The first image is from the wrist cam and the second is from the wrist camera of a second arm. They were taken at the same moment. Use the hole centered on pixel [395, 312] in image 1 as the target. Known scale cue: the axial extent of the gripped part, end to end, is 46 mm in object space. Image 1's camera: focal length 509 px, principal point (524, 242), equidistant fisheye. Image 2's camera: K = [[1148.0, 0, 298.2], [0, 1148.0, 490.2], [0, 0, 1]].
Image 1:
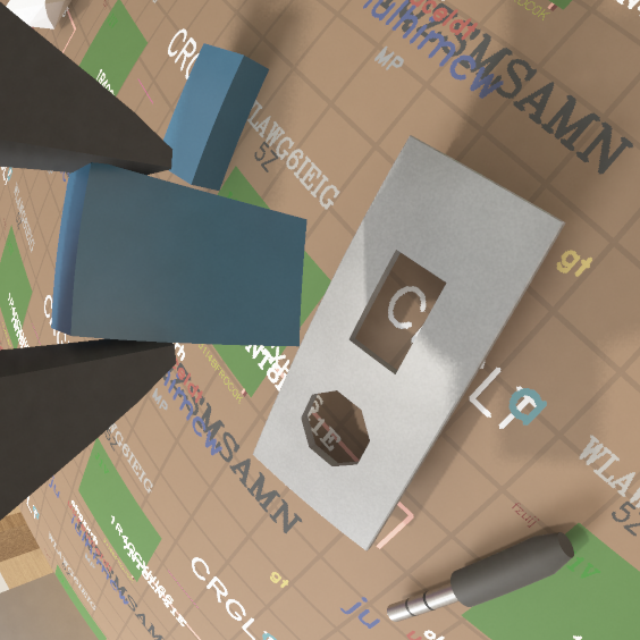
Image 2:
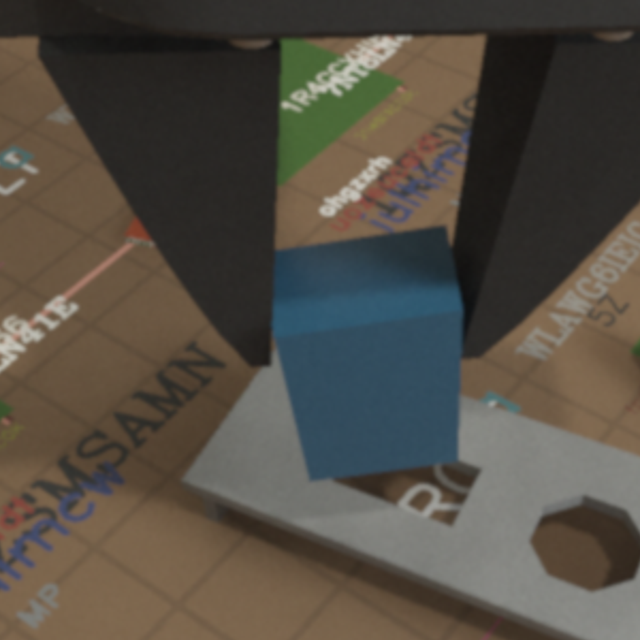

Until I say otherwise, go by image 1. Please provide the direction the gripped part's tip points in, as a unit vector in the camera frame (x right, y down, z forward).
[0.41, 0.16, 0.90]

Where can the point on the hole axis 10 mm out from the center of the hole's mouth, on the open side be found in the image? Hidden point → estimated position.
(375, 315)

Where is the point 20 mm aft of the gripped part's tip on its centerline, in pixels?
(199, 270)

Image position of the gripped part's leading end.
(280, 282)

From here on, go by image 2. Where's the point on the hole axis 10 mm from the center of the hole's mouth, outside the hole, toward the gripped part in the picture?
(406, 441)

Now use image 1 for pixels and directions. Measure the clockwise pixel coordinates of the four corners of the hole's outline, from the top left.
(396, 249), (446, 282), (395, 374), (348, 339)

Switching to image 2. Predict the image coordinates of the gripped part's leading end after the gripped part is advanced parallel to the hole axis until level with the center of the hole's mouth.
(375, 530)

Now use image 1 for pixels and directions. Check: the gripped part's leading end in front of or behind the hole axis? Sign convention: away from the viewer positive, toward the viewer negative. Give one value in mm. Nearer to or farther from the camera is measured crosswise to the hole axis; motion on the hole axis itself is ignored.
+12.5

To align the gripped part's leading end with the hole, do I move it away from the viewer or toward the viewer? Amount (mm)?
toward, 12.5 mm

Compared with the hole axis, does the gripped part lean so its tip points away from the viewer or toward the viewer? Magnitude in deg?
toward, 11.9 degrees

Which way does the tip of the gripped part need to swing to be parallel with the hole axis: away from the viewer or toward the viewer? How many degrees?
away, 11.9 degrees

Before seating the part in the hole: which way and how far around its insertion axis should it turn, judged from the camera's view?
clockwise 31.7°

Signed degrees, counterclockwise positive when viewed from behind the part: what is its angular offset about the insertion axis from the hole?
+31.7

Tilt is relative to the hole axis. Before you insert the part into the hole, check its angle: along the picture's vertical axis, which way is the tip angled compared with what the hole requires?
Down

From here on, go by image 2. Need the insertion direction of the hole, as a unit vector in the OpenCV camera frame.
[0.03, 0.60, 0.80]

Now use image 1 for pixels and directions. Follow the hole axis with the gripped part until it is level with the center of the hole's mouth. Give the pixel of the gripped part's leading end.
(350, 282)

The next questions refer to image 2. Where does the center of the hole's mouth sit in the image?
(404, 473)

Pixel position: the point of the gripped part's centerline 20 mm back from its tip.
(372, 377)

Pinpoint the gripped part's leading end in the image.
(378, 435)

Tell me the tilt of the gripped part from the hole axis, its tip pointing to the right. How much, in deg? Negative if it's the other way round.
+3.5

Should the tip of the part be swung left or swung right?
It should be swung left.
